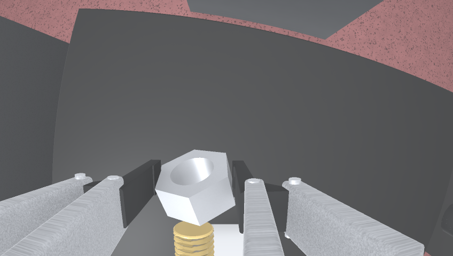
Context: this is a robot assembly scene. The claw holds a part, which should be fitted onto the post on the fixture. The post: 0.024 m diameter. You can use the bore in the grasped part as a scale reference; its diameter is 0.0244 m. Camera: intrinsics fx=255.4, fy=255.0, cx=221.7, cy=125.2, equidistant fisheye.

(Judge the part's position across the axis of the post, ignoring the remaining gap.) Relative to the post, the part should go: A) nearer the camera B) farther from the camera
A
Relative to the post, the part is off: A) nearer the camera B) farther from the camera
B
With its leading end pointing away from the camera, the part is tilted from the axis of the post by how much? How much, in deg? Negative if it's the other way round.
21
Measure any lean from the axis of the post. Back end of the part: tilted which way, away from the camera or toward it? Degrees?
Toward the camera, 21°
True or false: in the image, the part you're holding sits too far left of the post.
False
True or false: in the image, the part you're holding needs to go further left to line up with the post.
True
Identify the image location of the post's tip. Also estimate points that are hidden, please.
[193, 227]
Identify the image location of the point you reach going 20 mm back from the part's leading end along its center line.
[191, 171]
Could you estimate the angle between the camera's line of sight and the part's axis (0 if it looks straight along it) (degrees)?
50°
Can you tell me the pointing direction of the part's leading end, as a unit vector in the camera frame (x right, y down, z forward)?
[0.21, 0.88, 0.43]
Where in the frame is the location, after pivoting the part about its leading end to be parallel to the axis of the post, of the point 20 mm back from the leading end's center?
[200, 164]
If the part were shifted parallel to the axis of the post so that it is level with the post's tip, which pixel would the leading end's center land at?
[202, 222]
